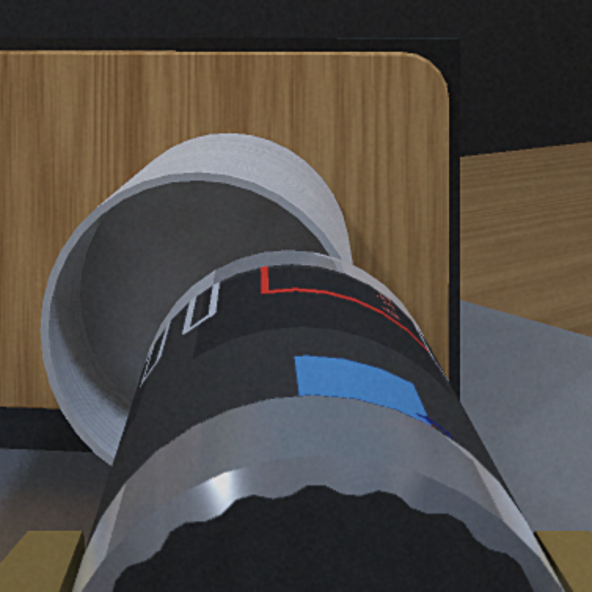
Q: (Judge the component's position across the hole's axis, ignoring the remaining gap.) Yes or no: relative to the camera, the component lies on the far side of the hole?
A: Yes

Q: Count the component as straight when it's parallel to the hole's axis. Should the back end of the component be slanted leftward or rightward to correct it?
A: It should be slanted leftward.

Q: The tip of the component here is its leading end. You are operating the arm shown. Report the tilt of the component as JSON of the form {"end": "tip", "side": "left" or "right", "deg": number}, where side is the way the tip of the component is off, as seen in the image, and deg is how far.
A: {"end": "tip", "side": "left", "deg": 4}

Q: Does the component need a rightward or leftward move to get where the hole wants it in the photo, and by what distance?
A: Leftward, 15.4 mm
